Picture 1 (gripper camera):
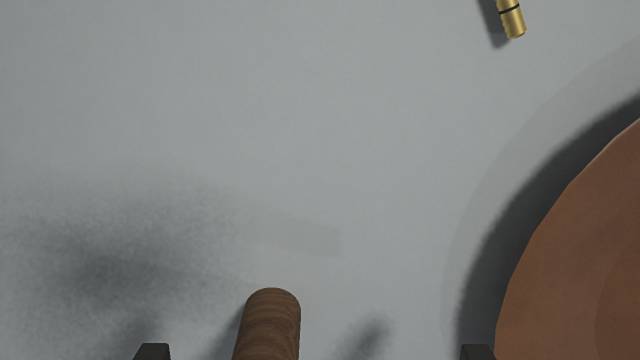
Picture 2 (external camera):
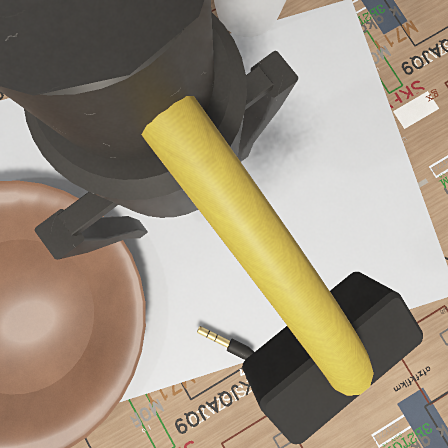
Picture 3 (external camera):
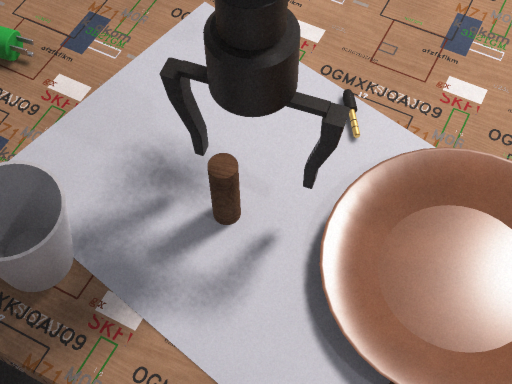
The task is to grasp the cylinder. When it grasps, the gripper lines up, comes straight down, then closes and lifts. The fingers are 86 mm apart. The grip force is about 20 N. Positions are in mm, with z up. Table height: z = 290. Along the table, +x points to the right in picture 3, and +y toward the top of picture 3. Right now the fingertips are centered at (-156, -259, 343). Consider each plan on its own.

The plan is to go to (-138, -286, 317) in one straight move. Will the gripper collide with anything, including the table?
Yes.

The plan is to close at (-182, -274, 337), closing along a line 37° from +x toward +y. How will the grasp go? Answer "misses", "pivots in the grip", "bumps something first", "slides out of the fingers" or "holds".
holds

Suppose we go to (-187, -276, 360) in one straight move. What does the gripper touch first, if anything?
Nothing
